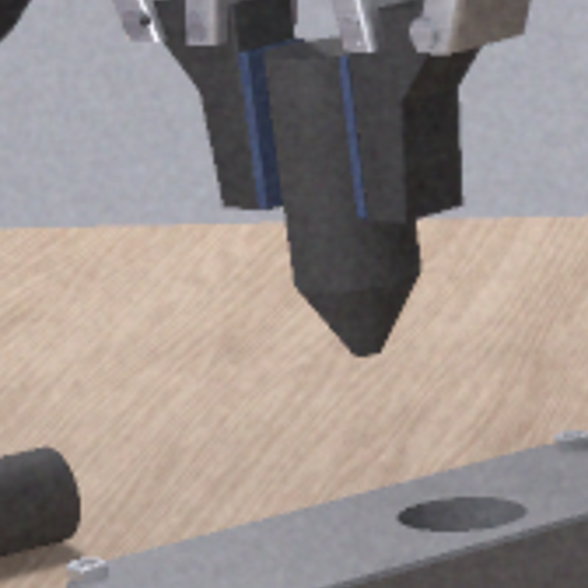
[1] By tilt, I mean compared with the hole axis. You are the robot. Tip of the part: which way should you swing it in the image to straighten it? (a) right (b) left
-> b
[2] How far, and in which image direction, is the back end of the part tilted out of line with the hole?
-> 3° to the left
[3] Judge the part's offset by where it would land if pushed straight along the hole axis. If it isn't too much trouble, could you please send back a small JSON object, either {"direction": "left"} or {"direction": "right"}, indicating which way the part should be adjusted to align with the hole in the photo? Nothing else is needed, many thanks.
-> {"direction": "right"}
